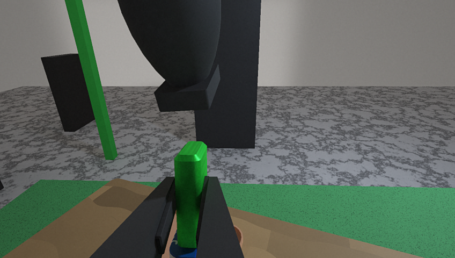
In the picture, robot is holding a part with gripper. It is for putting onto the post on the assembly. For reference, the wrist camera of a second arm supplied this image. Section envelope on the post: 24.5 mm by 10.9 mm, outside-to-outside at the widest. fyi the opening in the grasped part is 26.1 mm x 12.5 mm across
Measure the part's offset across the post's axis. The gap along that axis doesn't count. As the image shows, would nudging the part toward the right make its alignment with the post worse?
Yes
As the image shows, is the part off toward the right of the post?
Yes
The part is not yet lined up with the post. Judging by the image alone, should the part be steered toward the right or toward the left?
Toward the left
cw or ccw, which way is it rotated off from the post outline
cw
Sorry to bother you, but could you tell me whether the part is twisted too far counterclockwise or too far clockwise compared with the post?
Clockwise
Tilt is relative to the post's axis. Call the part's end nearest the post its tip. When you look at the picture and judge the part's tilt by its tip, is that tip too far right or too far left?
The tip is too far right.
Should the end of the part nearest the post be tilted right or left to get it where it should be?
left
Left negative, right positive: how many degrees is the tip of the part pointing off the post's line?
9.8°
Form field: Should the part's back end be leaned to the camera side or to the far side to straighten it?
The back end should be leaned 18.2° to the far side.
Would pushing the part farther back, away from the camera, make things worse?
Yes
